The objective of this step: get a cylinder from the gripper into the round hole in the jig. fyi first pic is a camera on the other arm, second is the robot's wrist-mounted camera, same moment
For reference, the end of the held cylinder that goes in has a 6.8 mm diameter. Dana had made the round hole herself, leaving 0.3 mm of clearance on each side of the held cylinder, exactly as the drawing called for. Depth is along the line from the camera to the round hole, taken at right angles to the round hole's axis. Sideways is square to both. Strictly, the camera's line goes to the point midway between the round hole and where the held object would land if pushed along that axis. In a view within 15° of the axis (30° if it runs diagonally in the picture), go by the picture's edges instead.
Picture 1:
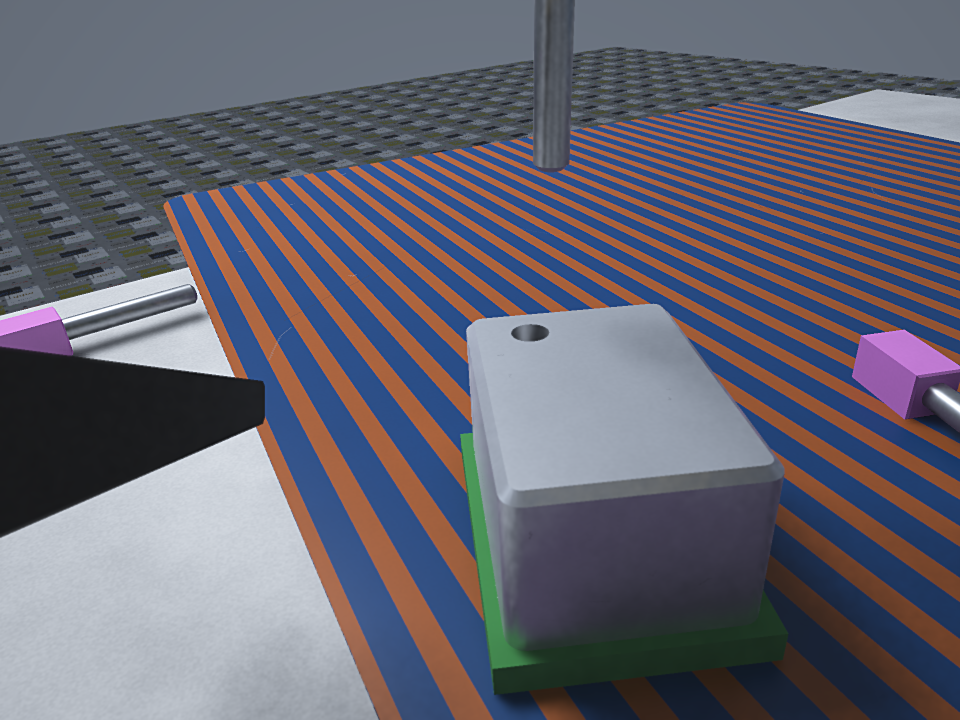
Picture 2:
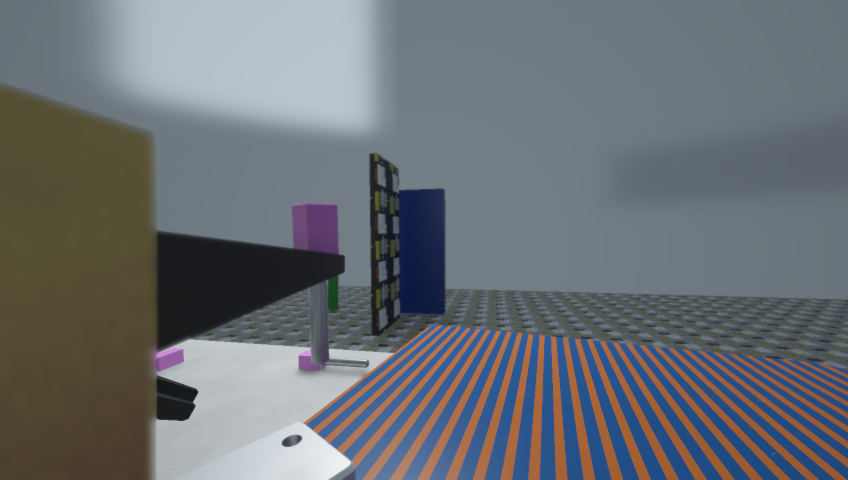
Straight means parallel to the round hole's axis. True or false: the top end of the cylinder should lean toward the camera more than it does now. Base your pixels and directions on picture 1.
False

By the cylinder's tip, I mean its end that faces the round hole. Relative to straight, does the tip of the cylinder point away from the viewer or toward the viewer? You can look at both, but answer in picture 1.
away

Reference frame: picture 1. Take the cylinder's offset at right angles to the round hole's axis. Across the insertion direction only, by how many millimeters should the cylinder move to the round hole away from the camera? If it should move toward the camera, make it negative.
-9.9 mm

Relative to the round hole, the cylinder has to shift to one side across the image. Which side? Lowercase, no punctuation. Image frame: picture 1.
left
